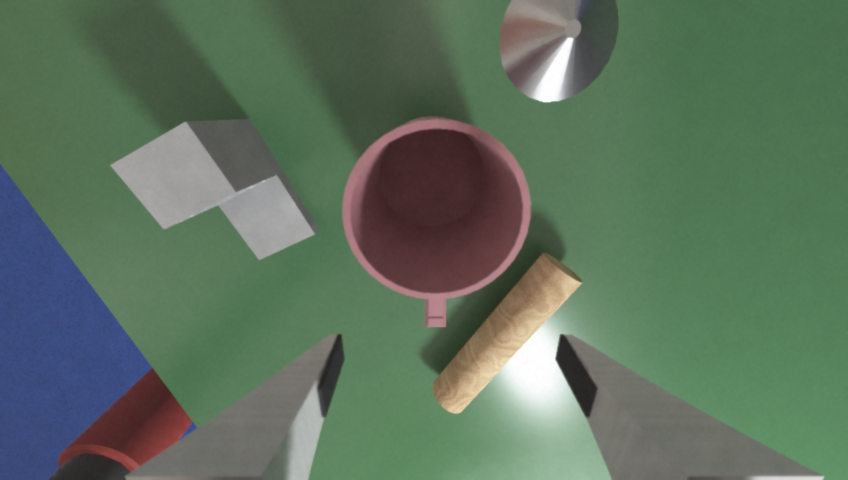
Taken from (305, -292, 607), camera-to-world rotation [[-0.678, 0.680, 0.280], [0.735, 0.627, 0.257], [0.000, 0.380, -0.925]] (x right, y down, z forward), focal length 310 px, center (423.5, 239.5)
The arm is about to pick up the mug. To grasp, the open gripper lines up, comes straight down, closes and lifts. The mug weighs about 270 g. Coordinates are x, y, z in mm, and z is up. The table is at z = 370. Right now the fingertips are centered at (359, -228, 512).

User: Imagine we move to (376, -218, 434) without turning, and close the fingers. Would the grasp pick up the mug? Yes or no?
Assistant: Yes

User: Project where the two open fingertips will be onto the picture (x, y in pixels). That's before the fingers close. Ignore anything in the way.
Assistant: (368, 285) and (496, 285)

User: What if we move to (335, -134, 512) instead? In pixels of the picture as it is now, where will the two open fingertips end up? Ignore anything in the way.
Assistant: (547, 428) and (734, 428)

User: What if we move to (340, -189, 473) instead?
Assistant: (444, 312) and (603, 312)

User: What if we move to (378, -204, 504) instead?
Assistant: (365, 387) and (548, 387)

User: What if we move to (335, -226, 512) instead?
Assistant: (386, 309) and (611, 309)
